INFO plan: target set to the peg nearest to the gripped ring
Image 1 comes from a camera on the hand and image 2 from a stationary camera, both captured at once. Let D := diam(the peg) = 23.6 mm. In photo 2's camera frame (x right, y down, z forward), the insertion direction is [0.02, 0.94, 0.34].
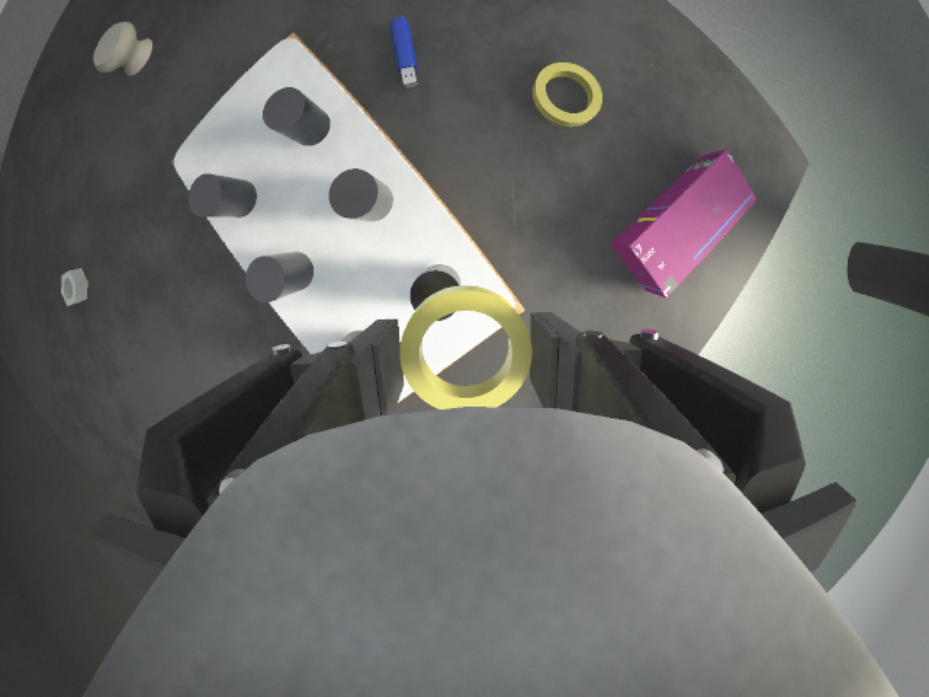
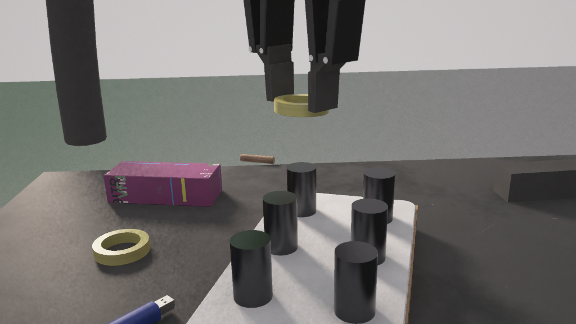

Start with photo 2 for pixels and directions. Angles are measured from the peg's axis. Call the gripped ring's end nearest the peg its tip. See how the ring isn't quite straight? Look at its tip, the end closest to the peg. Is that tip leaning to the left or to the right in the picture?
Left
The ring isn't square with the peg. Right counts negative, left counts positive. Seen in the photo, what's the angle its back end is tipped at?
-2°
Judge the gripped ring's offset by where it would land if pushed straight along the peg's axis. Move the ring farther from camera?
No
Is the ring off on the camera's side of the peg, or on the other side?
the other side
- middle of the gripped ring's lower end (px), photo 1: (465, 346)
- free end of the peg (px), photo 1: (435, 296)
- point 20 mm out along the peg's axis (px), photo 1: (432, 303)
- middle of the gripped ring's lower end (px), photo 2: (301, 111)
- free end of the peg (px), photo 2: (301, 167)
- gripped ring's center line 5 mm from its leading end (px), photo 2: (301, 105)
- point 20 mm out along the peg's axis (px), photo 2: (301, 143)
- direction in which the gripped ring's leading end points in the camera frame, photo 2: [-0.01, 0.95, 0.31]
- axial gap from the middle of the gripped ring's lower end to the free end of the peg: 41.1 mm
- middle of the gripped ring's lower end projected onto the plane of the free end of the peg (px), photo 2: (302, 159)
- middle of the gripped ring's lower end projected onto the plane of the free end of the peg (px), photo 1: (464, 320)
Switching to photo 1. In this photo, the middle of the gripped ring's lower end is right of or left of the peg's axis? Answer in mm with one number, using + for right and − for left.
13.2
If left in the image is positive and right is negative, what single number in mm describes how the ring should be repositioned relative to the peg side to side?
+13.2 mm
